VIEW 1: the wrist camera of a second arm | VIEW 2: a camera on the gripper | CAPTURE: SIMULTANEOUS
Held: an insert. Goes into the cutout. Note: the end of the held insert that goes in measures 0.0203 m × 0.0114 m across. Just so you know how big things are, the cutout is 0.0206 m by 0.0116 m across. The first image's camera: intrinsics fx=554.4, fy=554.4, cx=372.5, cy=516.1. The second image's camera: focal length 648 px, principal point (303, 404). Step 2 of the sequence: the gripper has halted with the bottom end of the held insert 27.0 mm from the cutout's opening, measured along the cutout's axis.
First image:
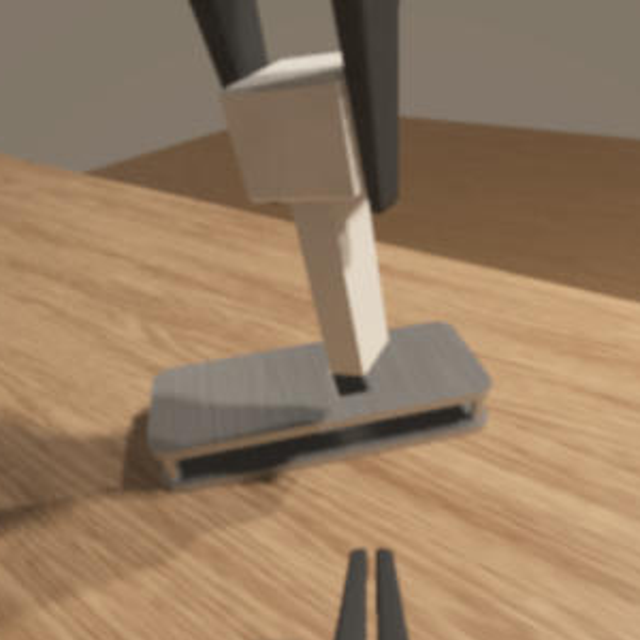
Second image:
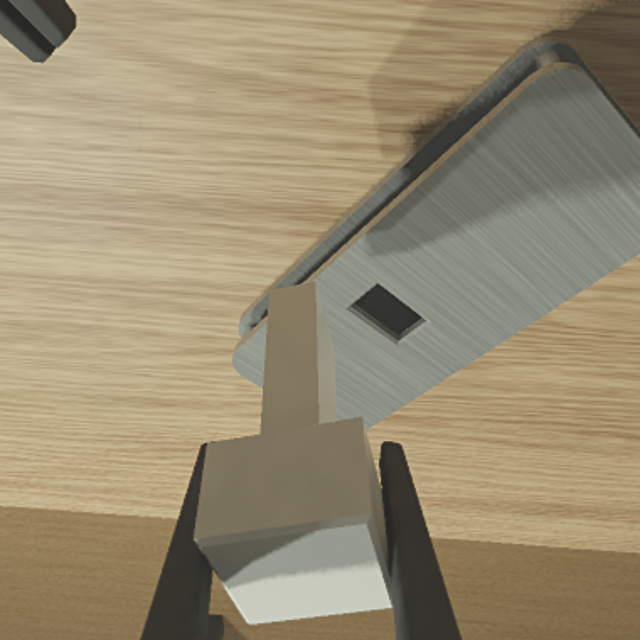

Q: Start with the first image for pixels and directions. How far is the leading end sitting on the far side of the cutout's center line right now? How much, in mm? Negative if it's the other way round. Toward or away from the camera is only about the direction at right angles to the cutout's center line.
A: -31.5
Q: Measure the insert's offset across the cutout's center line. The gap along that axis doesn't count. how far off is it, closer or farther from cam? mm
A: closer, 31.5 mm
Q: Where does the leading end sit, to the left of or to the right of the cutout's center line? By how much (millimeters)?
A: 4.8 mm right
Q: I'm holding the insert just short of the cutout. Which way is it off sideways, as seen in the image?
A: Right.
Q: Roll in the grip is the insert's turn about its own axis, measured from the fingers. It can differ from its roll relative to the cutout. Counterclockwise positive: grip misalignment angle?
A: +14°
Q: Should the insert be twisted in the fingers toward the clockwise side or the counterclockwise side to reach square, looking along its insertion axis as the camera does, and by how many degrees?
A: the clockwise side, 14 degrees
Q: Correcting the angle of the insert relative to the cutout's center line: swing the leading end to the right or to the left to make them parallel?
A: Left
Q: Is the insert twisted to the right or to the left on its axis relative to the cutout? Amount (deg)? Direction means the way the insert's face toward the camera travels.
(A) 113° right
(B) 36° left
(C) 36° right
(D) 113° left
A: B
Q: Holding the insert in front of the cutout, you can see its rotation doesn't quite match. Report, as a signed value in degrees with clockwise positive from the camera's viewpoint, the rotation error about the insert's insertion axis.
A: +36 degrees
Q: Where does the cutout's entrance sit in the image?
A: (348, 378)
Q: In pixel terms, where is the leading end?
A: (360, 357)
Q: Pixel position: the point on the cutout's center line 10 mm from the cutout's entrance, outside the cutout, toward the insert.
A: (346, 355)
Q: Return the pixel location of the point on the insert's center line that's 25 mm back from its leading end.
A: (345, 279)
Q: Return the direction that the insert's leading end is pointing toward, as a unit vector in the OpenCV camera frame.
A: [0.15, 0.67, 0.73]
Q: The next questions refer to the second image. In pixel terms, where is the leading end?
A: (302, 318)
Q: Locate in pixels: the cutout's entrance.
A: (388, 315)
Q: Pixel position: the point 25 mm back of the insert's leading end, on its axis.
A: (302, 386)
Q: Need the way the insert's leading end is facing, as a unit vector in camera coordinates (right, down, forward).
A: [0.00, -0.70, 0.71]
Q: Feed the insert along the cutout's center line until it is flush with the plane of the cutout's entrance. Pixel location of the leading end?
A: (308, 253)
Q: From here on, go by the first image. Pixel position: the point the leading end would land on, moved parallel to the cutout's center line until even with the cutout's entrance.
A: (366, 426)
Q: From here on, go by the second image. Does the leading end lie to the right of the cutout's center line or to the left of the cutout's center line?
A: Left
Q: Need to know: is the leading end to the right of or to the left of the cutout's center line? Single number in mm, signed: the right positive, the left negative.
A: -23.3
